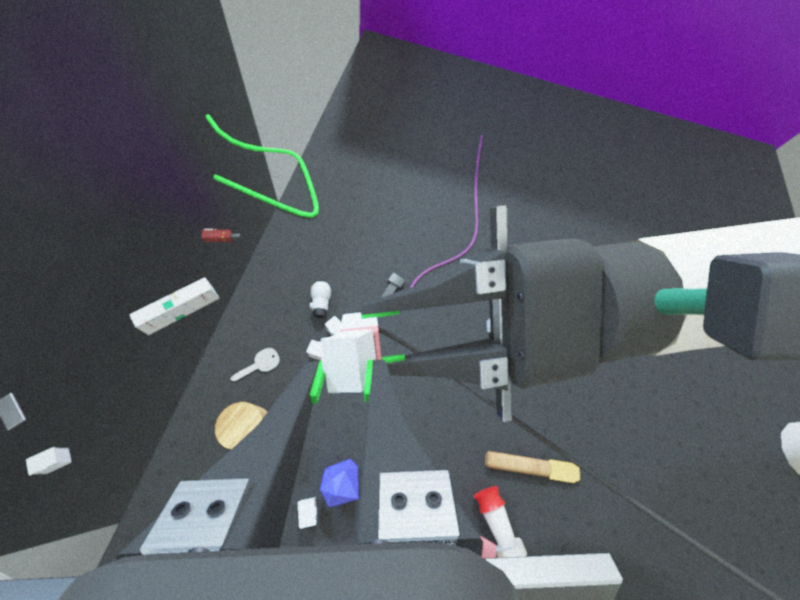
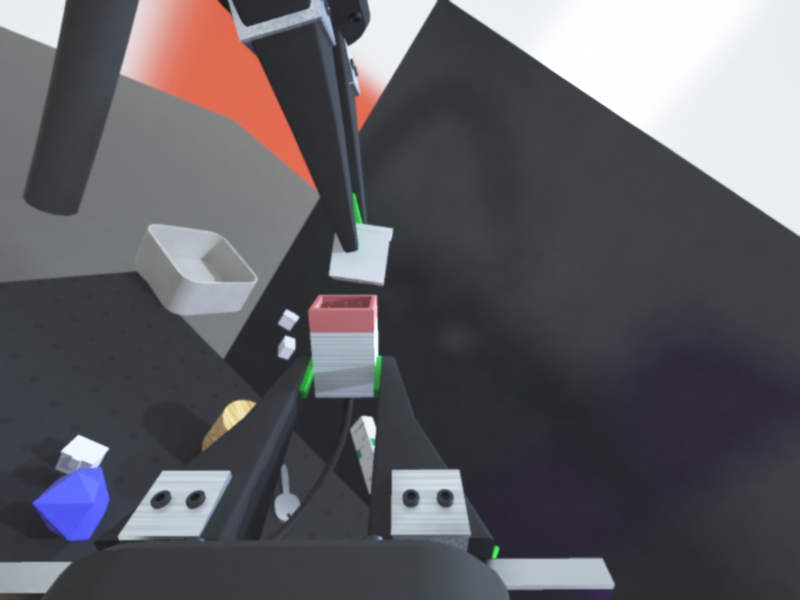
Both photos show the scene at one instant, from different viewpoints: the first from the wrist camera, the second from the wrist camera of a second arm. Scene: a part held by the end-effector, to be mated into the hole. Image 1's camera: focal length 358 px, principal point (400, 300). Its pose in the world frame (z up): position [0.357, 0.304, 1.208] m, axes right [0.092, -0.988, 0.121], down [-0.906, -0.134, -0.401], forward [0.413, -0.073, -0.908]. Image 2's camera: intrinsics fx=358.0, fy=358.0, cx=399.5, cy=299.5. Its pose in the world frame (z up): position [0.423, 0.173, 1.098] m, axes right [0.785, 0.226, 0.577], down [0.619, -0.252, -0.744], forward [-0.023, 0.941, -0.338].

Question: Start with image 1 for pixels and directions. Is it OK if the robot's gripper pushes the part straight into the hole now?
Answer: Not yet. Swing the part's rear end 21° right and 5° to the far side, pivoting on its leading end. Roll it 2° clockwise, as seen from its rear end. Move the part 0.5 mm right and 5.6 mm to the far side. Then guide it straight in.
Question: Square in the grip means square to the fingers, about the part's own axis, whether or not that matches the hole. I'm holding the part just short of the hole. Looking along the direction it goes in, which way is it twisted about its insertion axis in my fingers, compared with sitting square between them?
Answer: Counterclockwise
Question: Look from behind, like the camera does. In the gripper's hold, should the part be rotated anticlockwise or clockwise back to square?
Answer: It should be rotated clockwise by 5 degrees.
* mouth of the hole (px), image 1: (361, 357)
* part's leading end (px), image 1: (360, 352)
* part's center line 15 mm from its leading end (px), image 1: (347, 361)
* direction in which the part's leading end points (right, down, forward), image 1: [0.26, -0.10, 0.96]
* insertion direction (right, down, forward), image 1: [-0.10, -0.21, 0.97]
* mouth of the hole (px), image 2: (344, 301)
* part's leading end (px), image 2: (357, 281)
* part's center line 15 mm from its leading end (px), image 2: (362, 244)
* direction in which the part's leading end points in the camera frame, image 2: [-0.13, 0.99, -0.04]
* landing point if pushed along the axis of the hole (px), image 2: (358, 301)
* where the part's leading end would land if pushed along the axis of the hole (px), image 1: (360, 346)
